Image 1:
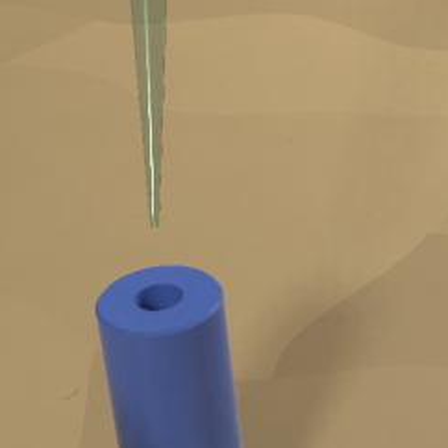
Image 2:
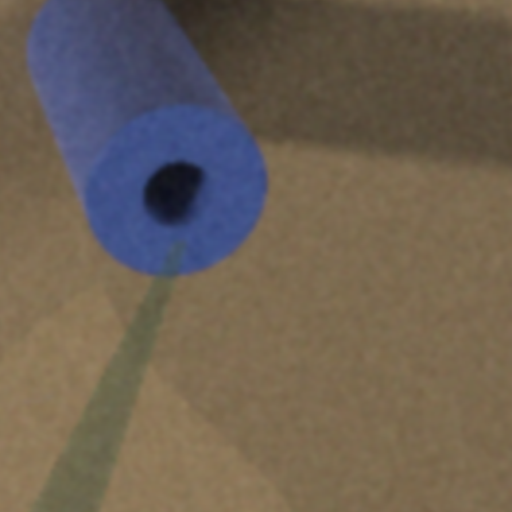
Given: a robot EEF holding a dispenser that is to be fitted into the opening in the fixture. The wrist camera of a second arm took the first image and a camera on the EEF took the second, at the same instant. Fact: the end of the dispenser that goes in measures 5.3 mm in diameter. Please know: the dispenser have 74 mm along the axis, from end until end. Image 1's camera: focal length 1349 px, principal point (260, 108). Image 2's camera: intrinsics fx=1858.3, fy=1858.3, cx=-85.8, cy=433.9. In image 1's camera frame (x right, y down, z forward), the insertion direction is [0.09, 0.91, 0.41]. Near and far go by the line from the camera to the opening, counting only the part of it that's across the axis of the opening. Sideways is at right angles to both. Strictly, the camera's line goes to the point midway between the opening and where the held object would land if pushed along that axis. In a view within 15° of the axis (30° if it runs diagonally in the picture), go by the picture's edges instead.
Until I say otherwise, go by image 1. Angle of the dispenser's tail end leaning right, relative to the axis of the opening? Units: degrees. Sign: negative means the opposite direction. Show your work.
Tip at (154, 227)
20 mm back along its center line: (150, 64)
If it were straight, that would be at (132, 74)
The difference has a component of 19.6 px right
At about 8.46 px/mm, that's 19.6 / 8.46 = 2.3 mm
Its tail end leans asin(2.3 / 20) = 7° that way, so its tip points left
=> 7
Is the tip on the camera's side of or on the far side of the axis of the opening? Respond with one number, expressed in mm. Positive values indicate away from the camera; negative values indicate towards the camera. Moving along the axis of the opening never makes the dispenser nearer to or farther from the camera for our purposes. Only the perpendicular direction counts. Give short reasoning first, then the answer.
Image 1: tip at (154, 227), opening at (158, 297)
Image 2: tip at (180, 244), opening at (177, 194)
Let g be the gap along the axis, d the offset away from image 1's camera, and s the offset to the right in image 1
s ≈ 0.7 mm
In image 1 it looks 8.3 mm out along the axis: 0.85 g + 0.52 d = 8.3
In image 2 it looks -1.7 mm across the axis (right is positive): -0.92 d - 0.39 s = -1.7
Solving: g = 8.8 mm, d = 1.6 mm
=> 1.6
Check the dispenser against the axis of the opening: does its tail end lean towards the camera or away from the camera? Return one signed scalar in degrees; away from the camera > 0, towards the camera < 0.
34
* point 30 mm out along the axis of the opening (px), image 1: (126, 70)
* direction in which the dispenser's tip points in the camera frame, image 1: [0.04, 0.98, -0.18]
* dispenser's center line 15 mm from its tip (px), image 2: (123, 377)
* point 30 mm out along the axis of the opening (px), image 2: (260, 352)
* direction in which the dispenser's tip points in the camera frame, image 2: [0.37, -0.74, 0.56]
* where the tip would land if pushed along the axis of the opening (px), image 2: (159, 203)
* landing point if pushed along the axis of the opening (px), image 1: (163, 290)
